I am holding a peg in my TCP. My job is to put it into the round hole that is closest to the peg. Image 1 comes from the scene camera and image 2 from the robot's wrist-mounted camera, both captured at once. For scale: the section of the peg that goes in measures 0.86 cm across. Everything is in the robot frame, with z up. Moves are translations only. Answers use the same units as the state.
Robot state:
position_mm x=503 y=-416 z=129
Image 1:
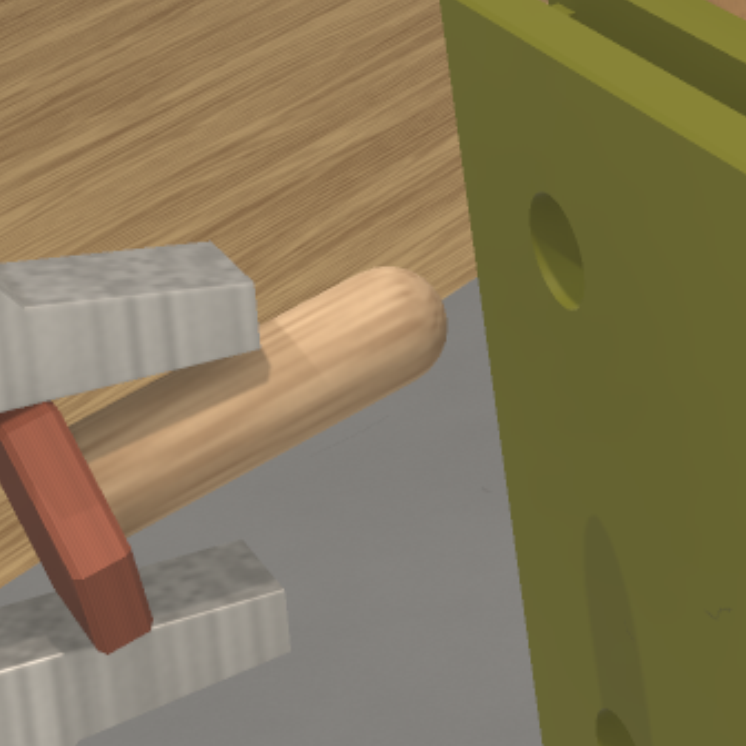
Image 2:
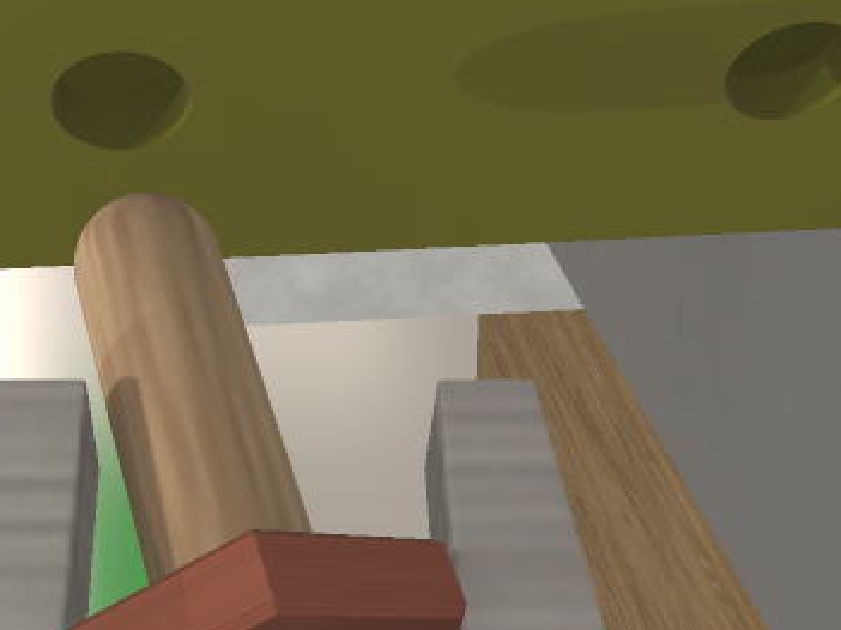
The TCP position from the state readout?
x=503 y=-416 z=129
